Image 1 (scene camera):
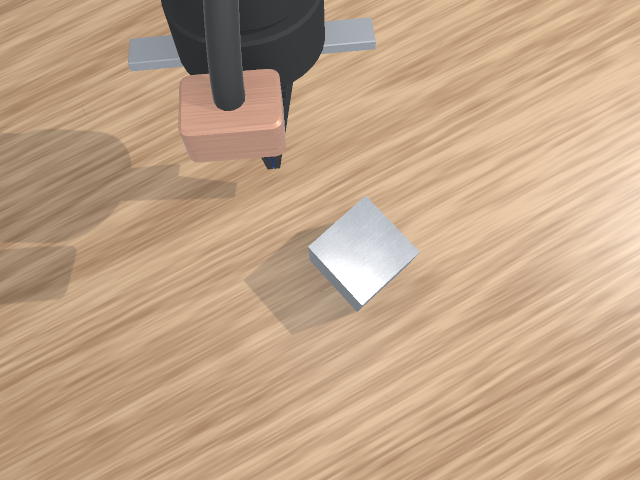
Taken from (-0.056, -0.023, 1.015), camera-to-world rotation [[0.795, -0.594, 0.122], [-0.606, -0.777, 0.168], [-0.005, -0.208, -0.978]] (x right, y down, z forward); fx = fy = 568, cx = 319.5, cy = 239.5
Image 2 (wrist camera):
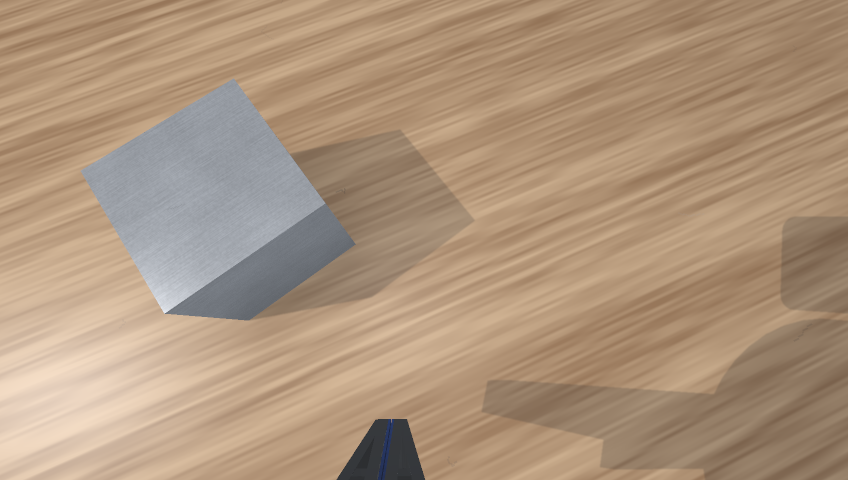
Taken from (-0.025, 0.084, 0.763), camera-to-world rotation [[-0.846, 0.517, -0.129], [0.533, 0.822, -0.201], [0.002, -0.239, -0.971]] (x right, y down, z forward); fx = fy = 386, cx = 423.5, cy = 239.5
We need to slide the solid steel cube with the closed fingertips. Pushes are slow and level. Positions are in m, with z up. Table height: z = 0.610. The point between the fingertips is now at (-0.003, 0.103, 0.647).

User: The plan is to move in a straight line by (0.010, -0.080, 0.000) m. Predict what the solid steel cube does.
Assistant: It slides along with almost no turn.

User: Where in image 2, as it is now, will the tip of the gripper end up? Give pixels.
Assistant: (233, 220)

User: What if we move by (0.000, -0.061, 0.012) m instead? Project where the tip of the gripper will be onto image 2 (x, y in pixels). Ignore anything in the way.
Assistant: (273, 245)

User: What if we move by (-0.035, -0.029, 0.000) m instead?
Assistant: (442, 281)

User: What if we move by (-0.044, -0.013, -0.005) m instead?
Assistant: (493, 313)

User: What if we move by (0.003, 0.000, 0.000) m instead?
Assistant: (382, 443)

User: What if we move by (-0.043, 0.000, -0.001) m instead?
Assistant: (518, 351)

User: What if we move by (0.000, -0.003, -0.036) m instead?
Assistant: (394, 403)

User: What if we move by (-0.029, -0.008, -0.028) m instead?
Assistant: (456, 349)
